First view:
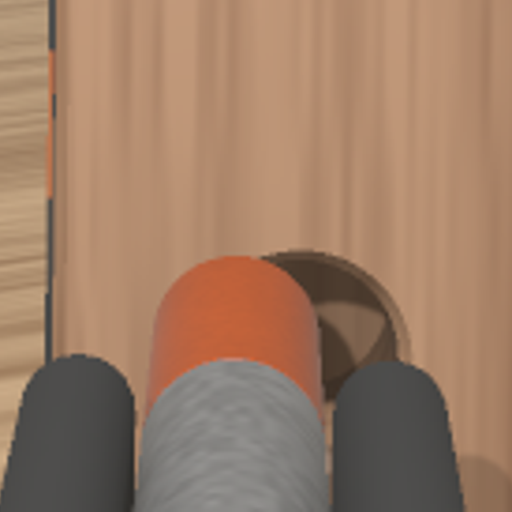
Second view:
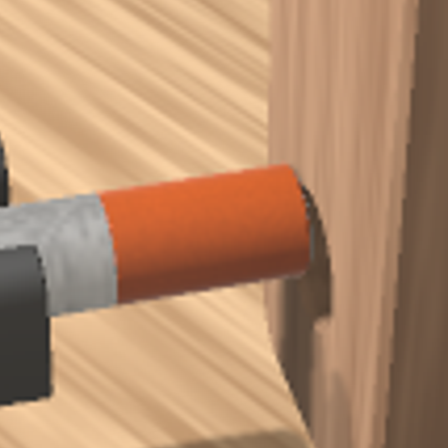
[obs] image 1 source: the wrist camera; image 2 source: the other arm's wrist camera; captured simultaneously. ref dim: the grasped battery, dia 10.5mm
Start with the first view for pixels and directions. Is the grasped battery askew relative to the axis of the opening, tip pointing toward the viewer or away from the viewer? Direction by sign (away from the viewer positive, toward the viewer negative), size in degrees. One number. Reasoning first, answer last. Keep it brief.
If it were straight, the grasped battery would be seen about 19° from end-on
It's seen about 19° from end-on
Its tail end leans 19 - 19 = 0°
=> 0
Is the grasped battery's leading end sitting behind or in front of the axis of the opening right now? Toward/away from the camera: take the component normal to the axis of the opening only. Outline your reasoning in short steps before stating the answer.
The first view: tip at (235, 337), opening at (300, 363)
The second view: tip at (297, 218), opening at (310, 259)
Let g be the gap along the axis, d the offset away from the first view's camera, and s the offset to the right in the first view
s ≈ -4.0 mm
In the first view it looks -1.7 mm out along the axis: 0.34 g + 0.94 d + 0.03 s = -1.7
In the second view it looks 0.6 mm out along the axis: 0.97 g + 0.15 d - 0.19 s = 0.6
Solving: g = 0.1 mm, d = -1.7 mm
=> In front
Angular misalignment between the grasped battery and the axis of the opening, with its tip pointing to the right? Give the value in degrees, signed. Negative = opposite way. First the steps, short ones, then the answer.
Tip at (235, 337)
20 mm back along its center line: (233, 462)
If it were straight, that would be at (233, 462)
The difference has a component of 0.2 px to the left
At about 17.97 px/mm, that's 0.2 / 17.97 = 0.0 mm
Its tail end leans asin(0.0 / 20) = 0° that way
=> 0
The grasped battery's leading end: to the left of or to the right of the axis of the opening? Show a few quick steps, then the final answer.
Tip at (235, 337), opening at (300, 363)
Gap along the axis ≈ 0.2 mm
Pushed straight in, it lands at (235, 336)
Its miss has a component of 64.2 px to the left
Scale that way ≈ 15.92 px/mm
Offset = 64.2 / 15.92 = 4.0 mm
=> Left
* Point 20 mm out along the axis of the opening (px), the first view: (306, 491)
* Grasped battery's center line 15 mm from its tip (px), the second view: (141, 243)
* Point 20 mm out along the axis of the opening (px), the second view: (101, 293)
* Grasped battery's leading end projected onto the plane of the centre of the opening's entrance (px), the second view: (298, 218)
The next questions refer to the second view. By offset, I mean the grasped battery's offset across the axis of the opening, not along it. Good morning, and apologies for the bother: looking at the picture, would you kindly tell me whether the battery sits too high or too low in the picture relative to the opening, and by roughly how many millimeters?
Too high, by 3.9 mm
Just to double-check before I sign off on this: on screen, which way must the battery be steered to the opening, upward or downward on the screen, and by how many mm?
Downward, 3.9 mm
